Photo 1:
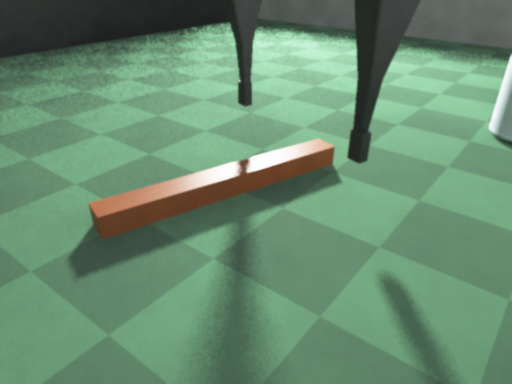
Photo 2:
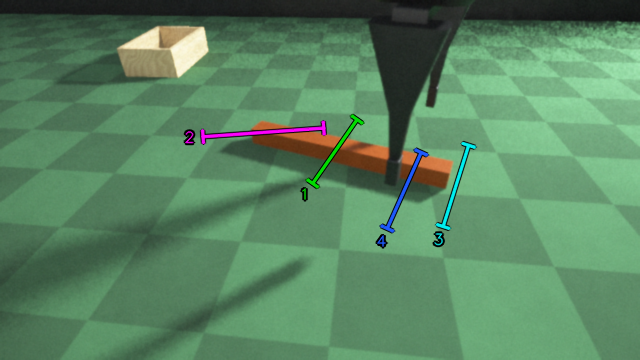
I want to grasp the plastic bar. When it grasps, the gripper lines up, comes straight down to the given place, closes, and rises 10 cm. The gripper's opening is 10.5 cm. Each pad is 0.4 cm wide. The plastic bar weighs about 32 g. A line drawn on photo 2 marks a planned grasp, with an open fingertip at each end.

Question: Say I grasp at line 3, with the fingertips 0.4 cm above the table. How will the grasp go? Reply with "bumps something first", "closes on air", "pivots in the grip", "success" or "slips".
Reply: closes on air
